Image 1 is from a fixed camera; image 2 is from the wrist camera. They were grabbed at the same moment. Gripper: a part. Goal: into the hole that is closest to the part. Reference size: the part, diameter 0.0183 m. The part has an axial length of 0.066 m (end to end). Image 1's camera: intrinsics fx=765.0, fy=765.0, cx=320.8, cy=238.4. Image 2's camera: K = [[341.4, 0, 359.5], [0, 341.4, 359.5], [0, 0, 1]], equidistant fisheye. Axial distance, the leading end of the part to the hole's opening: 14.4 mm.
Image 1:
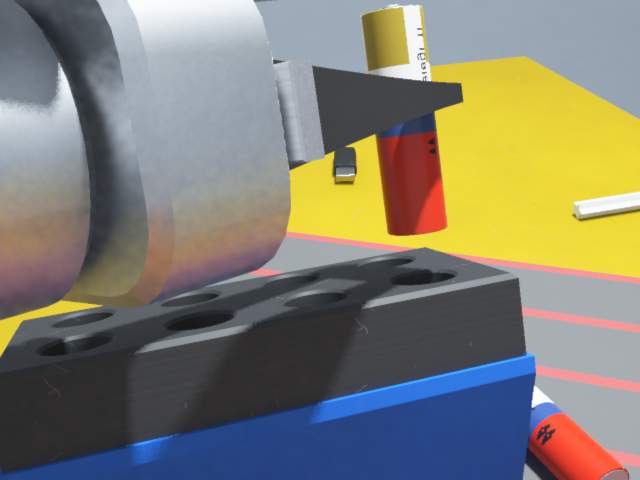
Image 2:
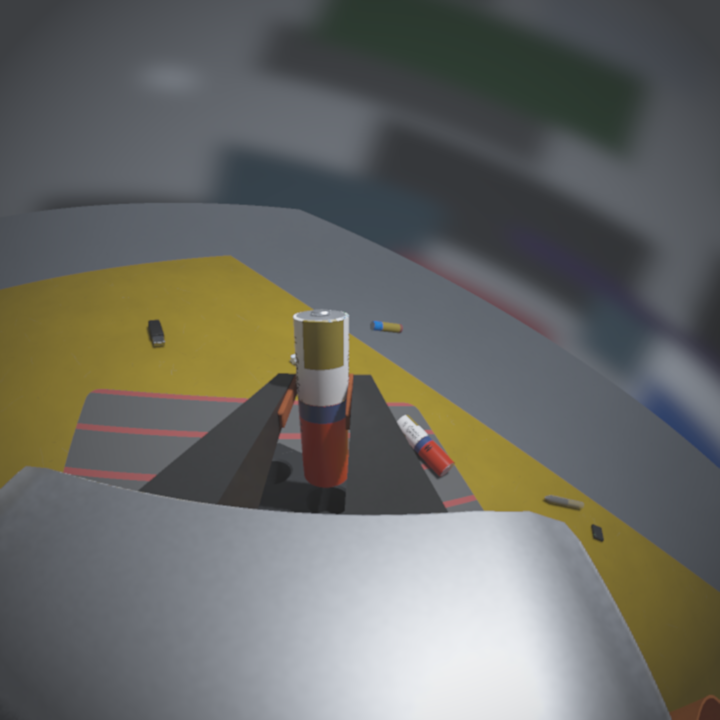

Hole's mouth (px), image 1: (423, 276)
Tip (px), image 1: (417, 230)
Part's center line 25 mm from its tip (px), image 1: (407, 148)
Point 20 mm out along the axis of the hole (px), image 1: (415, 212)
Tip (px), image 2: (326, 473)
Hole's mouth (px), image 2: (327, 499)
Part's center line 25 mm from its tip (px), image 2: (323, 421)
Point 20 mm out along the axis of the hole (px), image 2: (325, 462)
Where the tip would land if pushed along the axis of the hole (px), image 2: (327, 499)
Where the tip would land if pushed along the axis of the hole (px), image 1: (423, 276)
